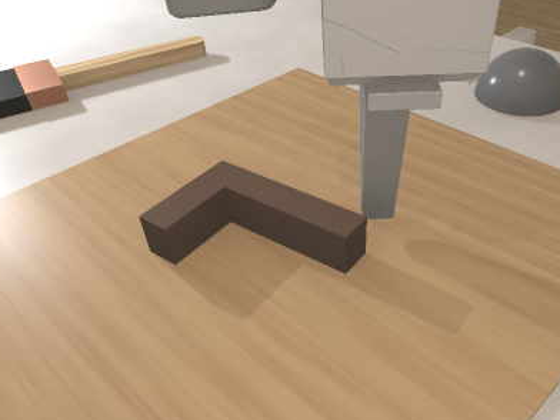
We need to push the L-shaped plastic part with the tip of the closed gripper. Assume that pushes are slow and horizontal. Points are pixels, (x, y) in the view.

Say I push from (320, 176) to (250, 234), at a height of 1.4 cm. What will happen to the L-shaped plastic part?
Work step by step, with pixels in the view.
In the view, it goes mostly left.
The center of mass is at (251, 215).
The push's line passes below the center of mass.
Pushing left, below the center of mass, turns it clockwise.
Answer: It slides, and turns clockwise by about 35° (seen from above).
